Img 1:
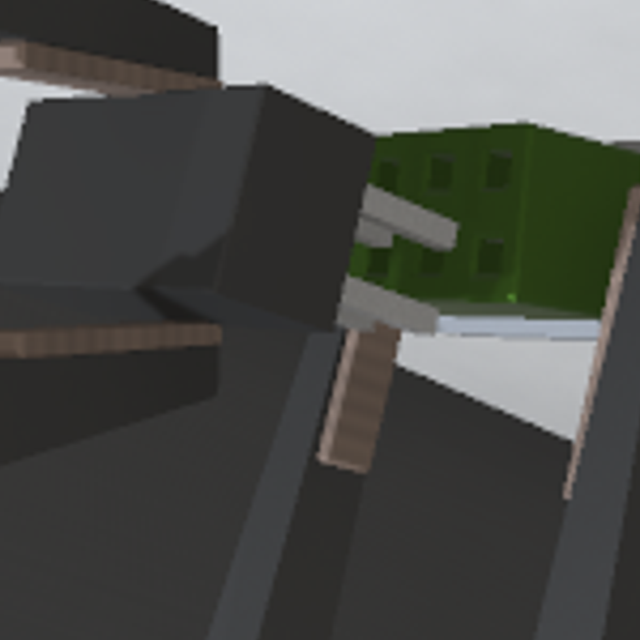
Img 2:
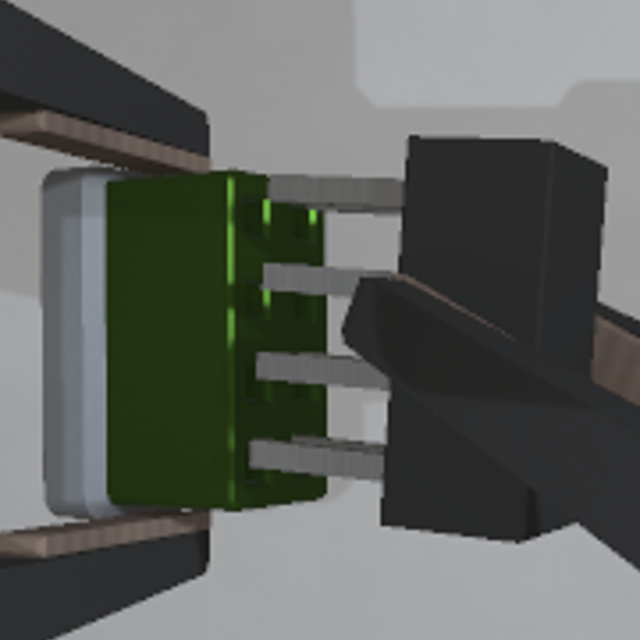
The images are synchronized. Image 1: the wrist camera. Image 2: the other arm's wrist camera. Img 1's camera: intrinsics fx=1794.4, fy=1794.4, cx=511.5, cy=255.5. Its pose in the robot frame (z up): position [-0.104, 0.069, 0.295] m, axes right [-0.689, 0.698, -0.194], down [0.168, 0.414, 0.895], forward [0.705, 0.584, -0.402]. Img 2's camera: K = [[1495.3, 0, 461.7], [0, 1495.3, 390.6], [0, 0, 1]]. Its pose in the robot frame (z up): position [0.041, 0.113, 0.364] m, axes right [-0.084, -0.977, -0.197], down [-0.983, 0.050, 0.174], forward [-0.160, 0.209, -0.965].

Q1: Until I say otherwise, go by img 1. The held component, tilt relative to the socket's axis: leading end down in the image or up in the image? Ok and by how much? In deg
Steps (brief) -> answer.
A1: Leading end at (346,275)
20 mm back along its center line: (181,213)
If it were straight, that would be at (164,245)
The difference has a component of 34.2 px up in the image
At about 11.58 px/mm, that's 34.2 / 11.58 = 3.0 mm
Its rear end leans asin(3.0 / 20) = 9° that way, so its leading end points down in the image
Answer: Down, 9°
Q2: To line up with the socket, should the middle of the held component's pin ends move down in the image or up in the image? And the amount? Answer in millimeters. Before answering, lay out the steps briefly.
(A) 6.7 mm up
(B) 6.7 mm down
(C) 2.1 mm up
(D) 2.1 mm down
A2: Leading end at (346,275), socket at (406,214)
Gap along the axis ≈ 5.1 mm
Pushed straight in, it lands at (388,282)
Its miss has a component of 69.9 px down in the image
Scale that way ≈ 10.43 px/mm
Offset = 69.9 / 10.43 = 6.7 mm
Answer: A
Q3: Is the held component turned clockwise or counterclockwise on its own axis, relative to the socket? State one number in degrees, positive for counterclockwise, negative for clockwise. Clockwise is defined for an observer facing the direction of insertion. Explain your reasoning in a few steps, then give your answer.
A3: Across its leading end, its midline runs from (334,329) to (358,222)
Matched to the socket, that would run from (334,329) to (357,222)
So it's rolled about 0°
Answer: 0
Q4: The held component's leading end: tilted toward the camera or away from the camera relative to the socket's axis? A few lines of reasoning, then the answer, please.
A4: If it were straight, the held component would be seen about 53° from end-on
It's seen about 49° from end-on
Its rear end leans 53 - 49 = 4° toward the camera, so its leading end points away from the camera
Answer: Away
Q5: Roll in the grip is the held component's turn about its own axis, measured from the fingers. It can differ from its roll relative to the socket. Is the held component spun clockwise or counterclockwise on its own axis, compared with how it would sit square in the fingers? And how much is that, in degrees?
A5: Clockwise, 1°
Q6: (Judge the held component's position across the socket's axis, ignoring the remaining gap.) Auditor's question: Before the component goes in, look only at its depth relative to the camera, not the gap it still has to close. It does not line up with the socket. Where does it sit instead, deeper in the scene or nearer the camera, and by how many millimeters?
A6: Deeper in the scene, 0.8 mm
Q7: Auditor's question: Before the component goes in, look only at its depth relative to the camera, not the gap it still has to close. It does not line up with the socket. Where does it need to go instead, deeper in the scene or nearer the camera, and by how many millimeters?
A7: Nearer the camera, 0.8 mm
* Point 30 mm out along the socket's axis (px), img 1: (134,160)
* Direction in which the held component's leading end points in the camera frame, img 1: [0.64, 0.27, 0.72]
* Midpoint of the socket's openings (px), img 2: (282,341)
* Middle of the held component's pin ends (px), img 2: (286,322)
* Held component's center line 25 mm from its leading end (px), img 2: (541,342)
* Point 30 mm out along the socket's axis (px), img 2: (558,337)
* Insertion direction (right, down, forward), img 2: [-0.88, 0.00, 0.48]
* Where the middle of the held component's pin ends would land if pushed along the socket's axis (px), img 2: (242,323)
